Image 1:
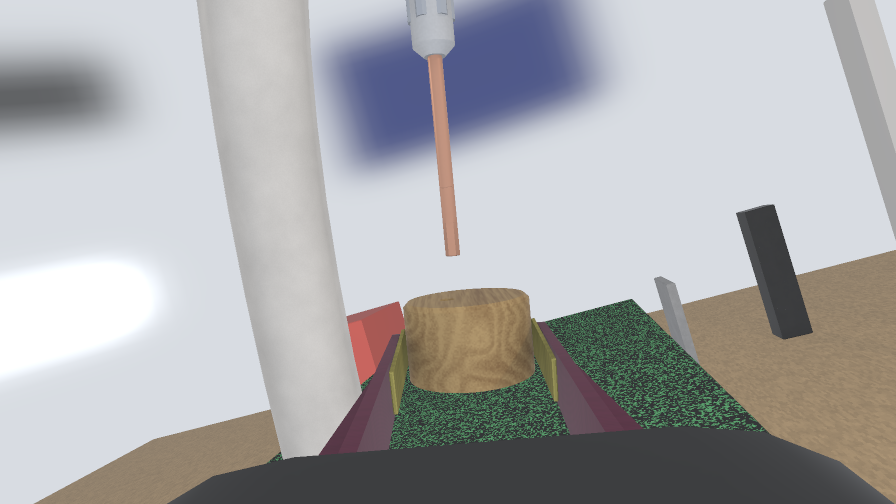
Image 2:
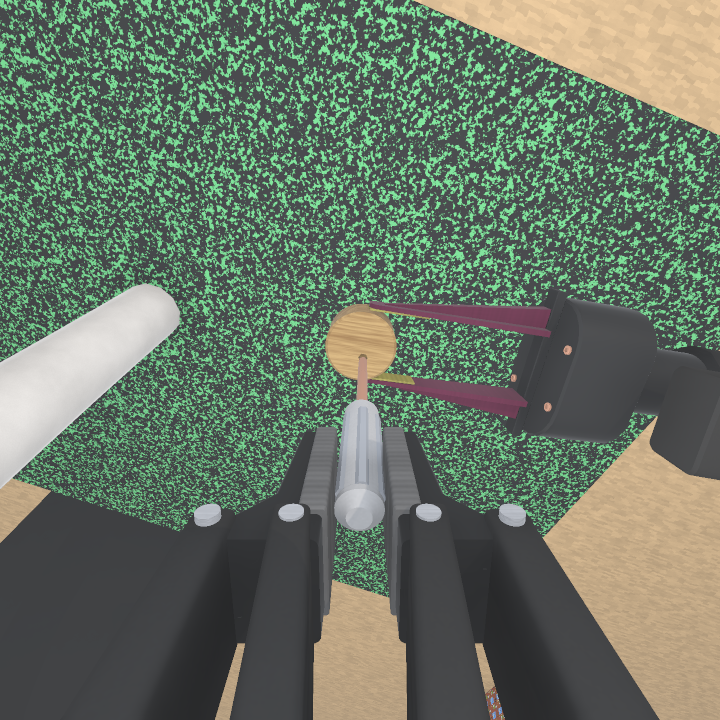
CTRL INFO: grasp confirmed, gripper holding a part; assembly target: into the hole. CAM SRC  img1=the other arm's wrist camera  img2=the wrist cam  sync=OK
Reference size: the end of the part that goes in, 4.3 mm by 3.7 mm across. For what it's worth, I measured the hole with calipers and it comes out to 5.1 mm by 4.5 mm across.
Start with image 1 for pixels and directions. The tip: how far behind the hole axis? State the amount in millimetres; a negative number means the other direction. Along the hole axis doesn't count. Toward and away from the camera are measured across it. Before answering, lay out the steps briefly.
Image 1: tip at (453, 255), hole at (447, 299)
Image 2: tip at (362, 360), hole at (362, 357)
Let g be the gap along the axis, d the offset away from image 1's camera, and s the offset to the right in image 1
s ≈ 2.9 mm
In image 1 it looks 12.8 mm out along the axis: 0.99 g + 0.15 d = 12.8
In image 2 it looks 0.0 mm across the axis (right is positive): -0.99 d + 0.13 s = 0.0
Solving: g = 12.9 mm, d = 0.4 mm
So: 0.4
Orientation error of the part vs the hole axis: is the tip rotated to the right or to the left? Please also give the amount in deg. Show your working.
Tip at (453, 255)
50 mm back along its center line: (437, 86)
If it were straight, that would be at (437, 86)
The difference has a component of 0.0 px to the left
At about 3.42 px/mm, that's 0.0 / 3.42 = 0.0 mm
Its back end leans asin(0.0 / 50) = 0° that way
So: 0 degrees
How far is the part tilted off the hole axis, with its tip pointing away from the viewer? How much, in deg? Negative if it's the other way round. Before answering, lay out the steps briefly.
If it were straight, the part would be seen about 86° from end-on
It's seen about 86° from end-on
Its back end leans 86 - 86 = 0°
So: 0
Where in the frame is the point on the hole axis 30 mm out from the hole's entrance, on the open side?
(437, 199)
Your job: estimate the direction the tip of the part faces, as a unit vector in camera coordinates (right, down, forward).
[0.09, 0.99, 0.06]
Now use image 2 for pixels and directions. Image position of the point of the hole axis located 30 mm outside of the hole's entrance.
(362, 378)
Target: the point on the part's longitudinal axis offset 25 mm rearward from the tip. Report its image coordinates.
(362, 378)
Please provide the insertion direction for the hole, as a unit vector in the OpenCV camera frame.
[0.01, -0.32, 0.95]
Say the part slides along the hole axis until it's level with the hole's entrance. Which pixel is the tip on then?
(363, 352)
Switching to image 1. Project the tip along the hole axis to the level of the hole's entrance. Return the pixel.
(456, 298)
